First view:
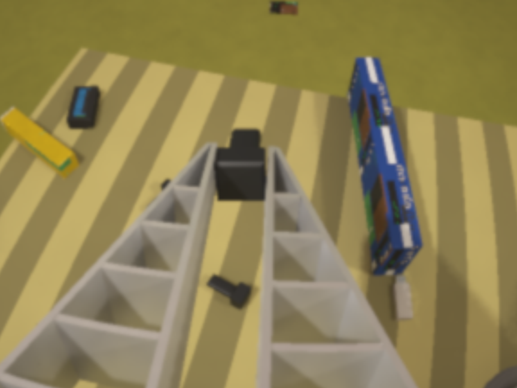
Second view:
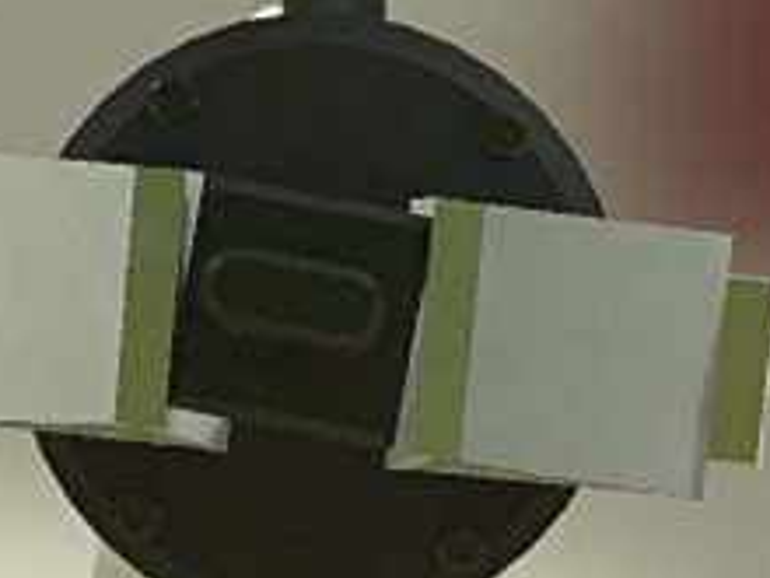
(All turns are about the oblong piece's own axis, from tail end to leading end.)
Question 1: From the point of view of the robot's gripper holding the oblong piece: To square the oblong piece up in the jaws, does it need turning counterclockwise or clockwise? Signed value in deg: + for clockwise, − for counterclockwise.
4.9
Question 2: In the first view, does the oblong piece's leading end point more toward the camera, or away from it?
Away
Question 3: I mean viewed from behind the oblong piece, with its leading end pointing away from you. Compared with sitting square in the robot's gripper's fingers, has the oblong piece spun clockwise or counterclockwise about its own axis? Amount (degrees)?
4.9 degrees counterclockwise
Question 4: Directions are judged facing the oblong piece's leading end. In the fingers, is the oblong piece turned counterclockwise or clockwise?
Clockwise
